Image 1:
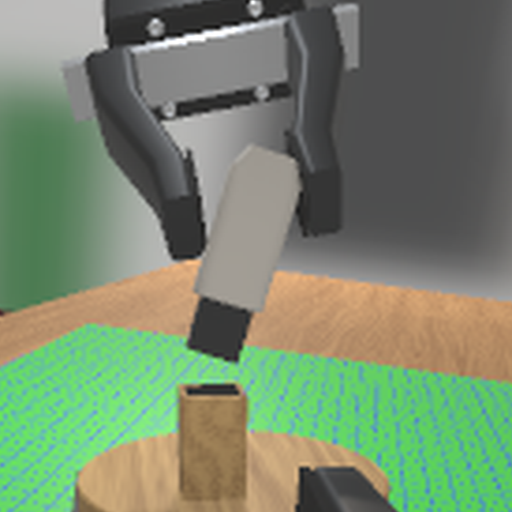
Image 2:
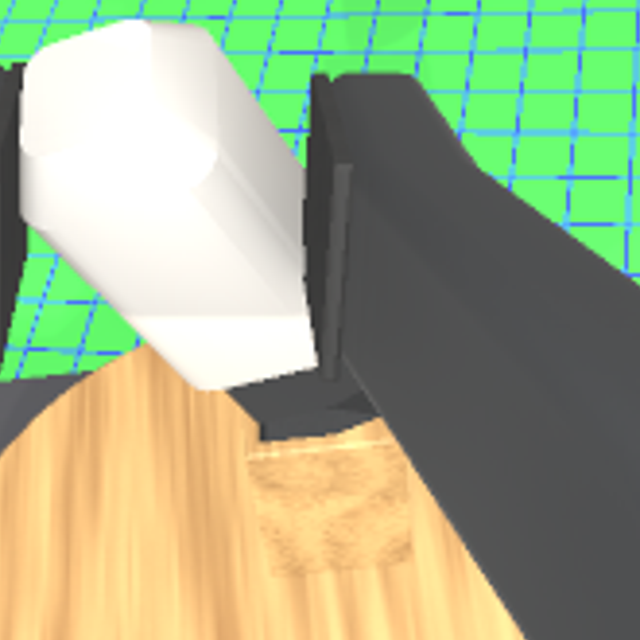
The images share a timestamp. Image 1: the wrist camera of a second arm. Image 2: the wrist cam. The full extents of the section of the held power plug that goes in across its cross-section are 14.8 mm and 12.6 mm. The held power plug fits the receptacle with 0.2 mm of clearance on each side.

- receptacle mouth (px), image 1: (212, 389)
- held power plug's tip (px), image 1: (210, 354)
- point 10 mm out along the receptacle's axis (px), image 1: (212, 355)
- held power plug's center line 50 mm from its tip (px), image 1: (264, 174)
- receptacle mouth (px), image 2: (318, 389)
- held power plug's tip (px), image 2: (315, 360)
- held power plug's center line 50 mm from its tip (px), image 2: (114, 120)
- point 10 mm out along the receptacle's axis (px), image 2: (311, 340)
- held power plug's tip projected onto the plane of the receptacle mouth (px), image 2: (321, 406)
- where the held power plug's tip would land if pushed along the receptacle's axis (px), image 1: (210, 387)

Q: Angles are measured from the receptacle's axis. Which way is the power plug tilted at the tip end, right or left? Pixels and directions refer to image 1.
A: Left

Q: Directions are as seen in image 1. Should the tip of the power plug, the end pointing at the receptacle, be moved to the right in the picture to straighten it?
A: Yes

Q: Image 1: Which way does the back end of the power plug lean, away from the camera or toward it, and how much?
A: Away from the camera, 6.9 degrees.

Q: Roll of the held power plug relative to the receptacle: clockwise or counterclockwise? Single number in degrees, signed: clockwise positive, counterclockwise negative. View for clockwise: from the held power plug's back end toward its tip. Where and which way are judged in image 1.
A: 2.3

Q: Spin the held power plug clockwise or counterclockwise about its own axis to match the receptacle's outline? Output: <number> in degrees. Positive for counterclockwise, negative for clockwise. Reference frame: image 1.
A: 2.3

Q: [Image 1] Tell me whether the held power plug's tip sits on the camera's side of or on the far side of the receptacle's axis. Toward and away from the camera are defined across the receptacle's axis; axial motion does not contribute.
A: far side

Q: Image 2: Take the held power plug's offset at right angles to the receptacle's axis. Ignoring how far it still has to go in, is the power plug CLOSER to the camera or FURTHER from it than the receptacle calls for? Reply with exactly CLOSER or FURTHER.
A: CLOSER

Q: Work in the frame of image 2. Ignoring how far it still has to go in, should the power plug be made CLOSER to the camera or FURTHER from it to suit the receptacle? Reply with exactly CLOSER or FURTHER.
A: FURTHER

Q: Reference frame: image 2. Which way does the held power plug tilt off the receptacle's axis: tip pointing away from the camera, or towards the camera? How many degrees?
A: away, 4.8 degrees

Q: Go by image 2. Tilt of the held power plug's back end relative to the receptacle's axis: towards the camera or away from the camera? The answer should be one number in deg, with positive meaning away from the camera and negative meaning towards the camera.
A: -4.8
